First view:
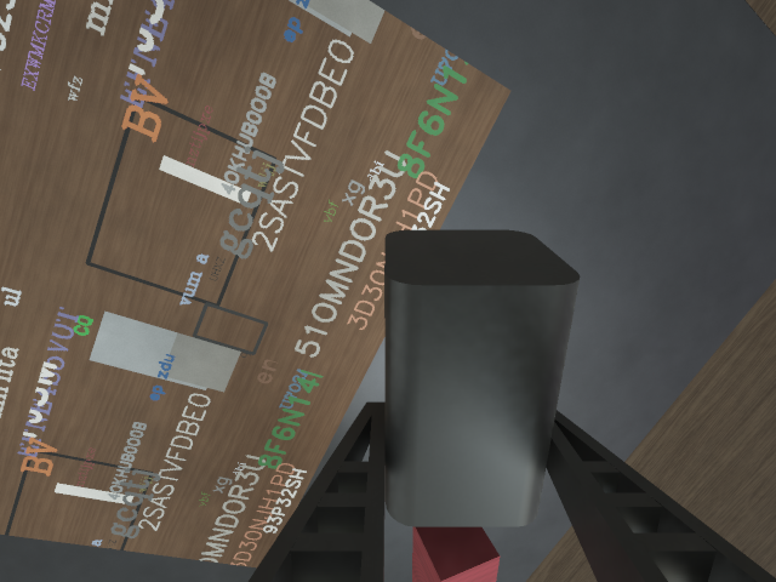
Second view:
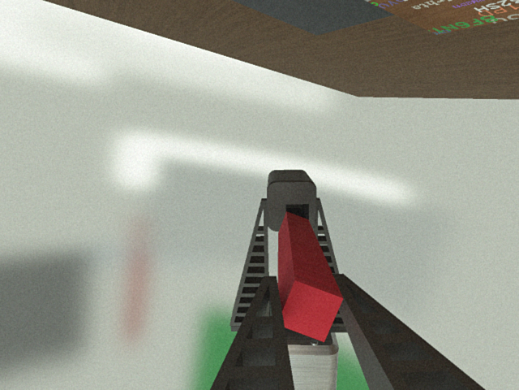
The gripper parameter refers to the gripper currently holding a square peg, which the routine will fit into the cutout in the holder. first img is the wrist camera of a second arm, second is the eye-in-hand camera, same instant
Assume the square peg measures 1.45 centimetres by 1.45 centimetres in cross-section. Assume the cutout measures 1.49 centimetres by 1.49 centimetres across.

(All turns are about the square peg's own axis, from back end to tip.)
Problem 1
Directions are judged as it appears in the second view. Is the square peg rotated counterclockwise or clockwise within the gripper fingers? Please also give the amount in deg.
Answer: 21° clockwise
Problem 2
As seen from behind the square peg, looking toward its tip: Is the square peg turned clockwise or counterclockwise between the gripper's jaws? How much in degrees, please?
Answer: 21° clockwise
